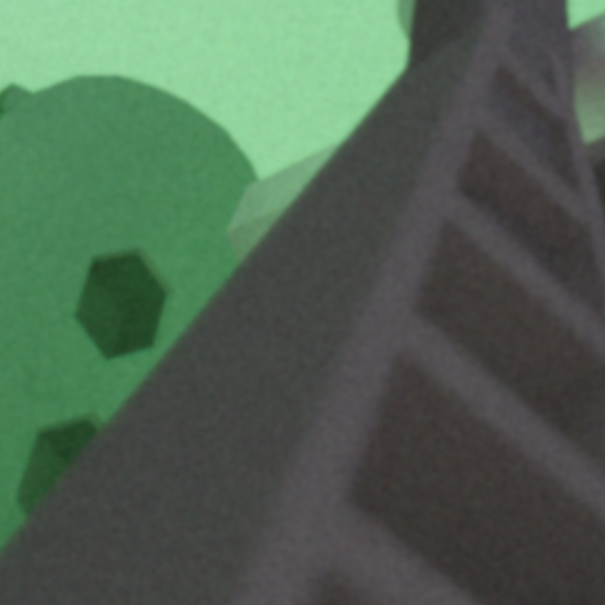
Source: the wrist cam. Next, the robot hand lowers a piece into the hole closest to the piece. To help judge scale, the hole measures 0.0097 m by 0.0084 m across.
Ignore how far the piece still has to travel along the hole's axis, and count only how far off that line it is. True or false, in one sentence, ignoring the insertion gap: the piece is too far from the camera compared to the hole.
True, it is too far from the camera.
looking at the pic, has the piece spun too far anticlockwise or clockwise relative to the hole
clockwise
